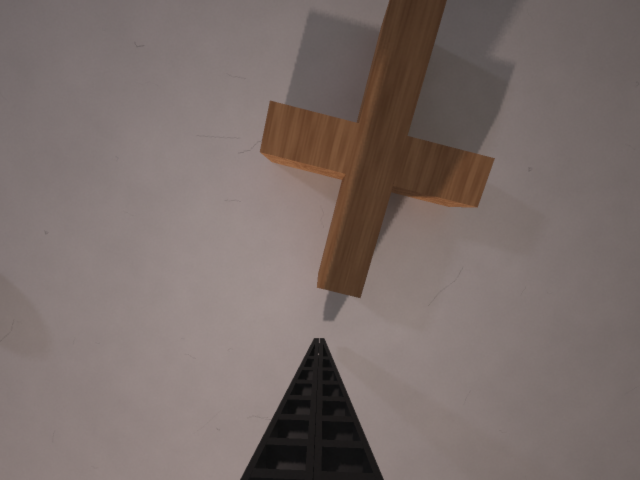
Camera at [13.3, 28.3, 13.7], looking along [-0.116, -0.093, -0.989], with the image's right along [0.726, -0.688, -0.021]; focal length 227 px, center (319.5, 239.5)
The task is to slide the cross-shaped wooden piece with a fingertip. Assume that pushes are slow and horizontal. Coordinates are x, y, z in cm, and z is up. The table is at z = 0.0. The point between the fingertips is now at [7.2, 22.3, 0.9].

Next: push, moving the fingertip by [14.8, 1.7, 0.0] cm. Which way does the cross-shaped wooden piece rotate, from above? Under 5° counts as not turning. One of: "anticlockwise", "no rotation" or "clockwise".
anticlockwise
